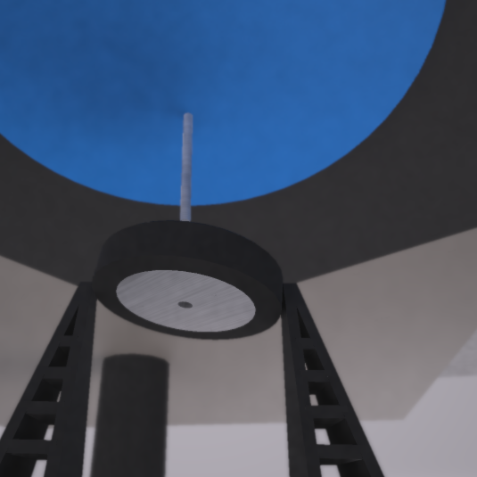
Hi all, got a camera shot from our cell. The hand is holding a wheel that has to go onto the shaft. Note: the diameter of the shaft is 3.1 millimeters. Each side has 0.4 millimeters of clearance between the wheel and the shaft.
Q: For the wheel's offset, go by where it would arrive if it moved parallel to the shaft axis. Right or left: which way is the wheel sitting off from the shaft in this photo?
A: right
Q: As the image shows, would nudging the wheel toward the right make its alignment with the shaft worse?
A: Yes
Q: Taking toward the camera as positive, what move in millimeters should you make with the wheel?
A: -5.1 mm
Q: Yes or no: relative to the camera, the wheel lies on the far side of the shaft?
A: No
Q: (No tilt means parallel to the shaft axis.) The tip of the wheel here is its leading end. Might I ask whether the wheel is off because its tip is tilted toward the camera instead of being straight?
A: No
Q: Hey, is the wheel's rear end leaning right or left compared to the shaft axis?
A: Left
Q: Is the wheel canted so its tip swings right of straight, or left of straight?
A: Right
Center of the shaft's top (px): [185, 222]
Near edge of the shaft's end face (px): [185, 219]
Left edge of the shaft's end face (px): [180, 222]
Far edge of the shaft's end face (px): [185, 225]
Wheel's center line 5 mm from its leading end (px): [187, 289]
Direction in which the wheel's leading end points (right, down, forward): [0.14, -0.86, 0.49]
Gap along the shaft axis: 18.8 mm
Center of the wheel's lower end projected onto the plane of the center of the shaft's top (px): [191, 212]
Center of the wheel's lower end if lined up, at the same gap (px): [183, 280]
